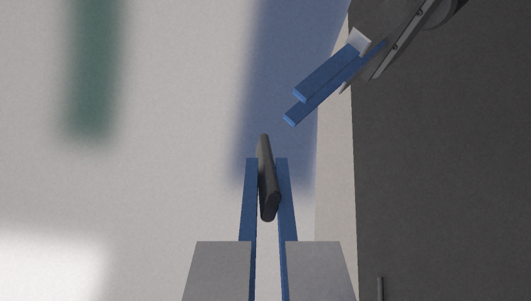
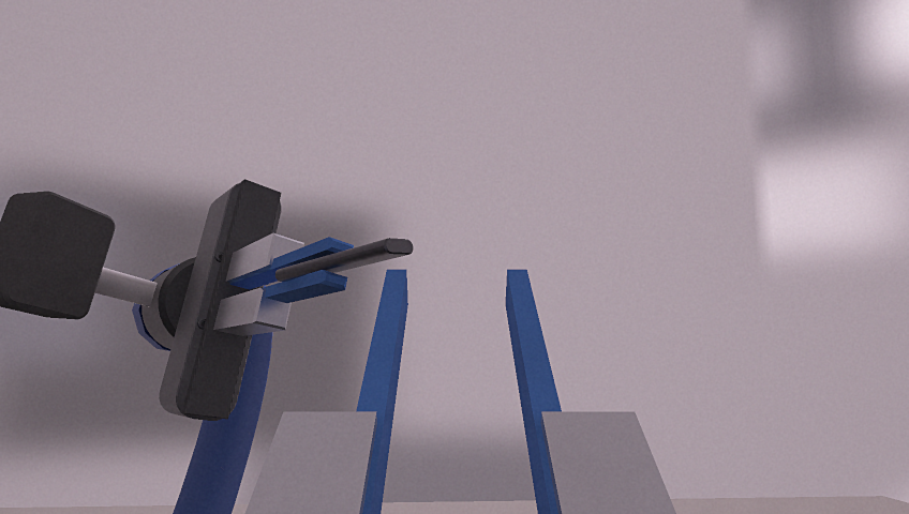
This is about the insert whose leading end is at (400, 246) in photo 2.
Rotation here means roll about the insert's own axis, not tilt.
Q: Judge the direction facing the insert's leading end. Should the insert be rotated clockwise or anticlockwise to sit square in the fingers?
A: clockwise
